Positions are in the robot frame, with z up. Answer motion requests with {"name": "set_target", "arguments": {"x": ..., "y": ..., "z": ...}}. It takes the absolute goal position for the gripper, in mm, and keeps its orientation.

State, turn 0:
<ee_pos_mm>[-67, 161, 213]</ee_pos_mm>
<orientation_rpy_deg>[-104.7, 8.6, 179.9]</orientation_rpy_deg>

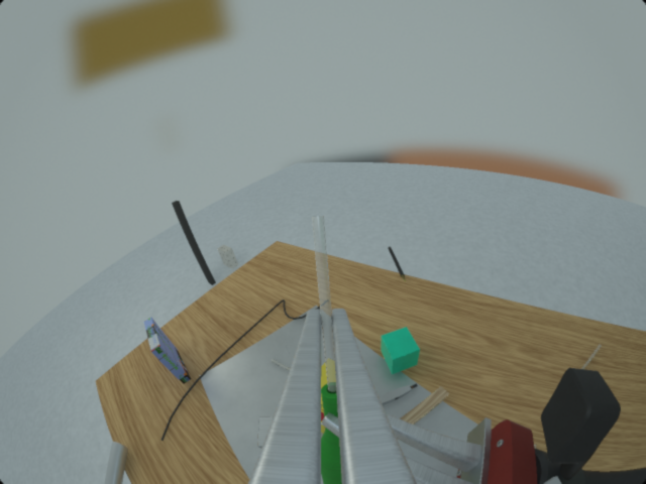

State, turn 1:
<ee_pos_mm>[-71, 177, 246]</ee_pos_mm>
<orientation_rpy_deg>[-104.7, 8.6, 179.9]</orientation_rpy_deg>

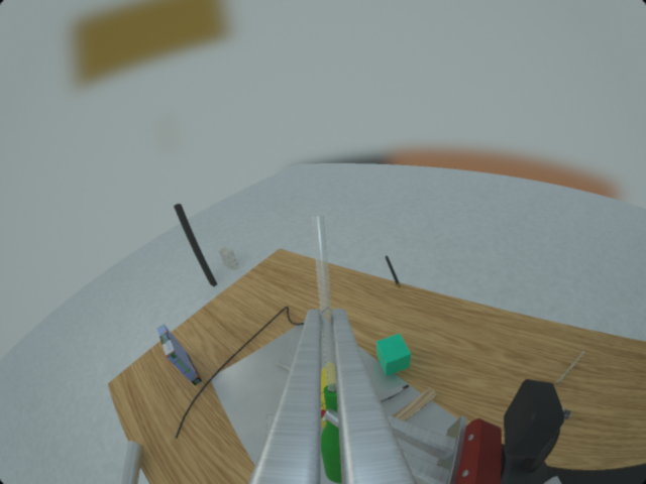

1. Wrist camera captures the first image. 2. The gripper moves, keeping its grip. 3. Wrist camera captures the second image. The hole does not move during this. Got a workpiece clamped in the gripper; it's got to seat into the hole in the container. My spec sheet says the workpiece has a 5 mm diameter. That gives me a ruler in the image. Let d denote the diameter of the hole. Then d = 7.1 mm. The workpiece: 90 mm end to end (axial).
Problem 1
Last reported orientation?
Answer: [-104.7, 8.6, 179.9]
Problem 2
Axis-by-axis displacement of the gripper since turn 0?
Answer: [-4, 16, 33]
